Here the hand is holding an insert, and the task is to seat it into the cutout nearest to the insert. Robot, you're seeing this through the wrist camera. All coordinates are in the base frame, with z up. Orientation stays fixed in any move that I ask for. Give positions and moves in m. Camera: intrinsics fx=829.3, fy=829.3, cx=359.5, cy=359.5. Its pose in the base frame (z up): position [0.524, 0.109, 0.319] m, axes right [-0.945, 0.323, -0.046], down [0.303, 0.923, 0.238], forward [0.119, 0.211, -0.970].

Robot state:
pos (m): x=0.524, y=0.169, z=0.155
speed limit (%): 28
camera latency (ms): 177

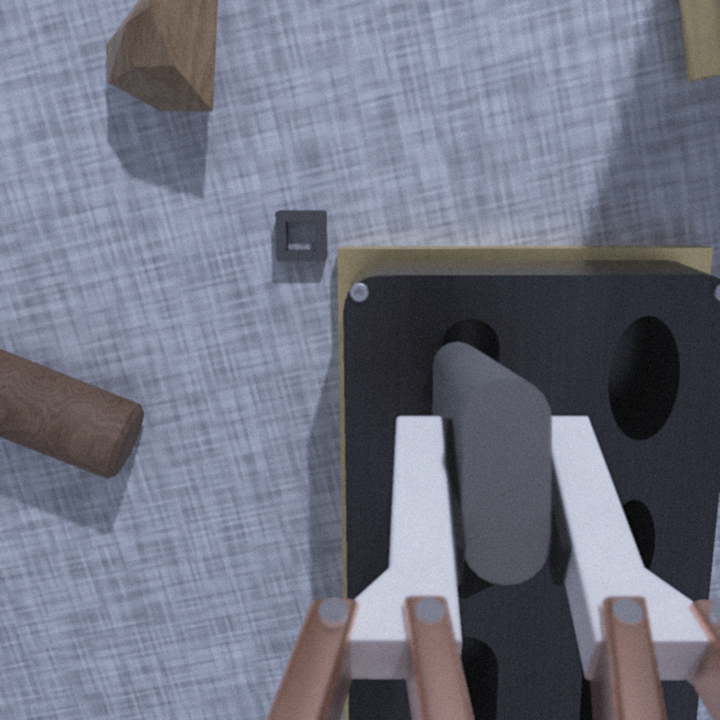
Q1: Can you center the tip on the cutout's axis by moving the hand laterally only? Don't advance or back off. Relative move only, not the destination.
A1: x=-0.006, y=-0.003, z=0.000
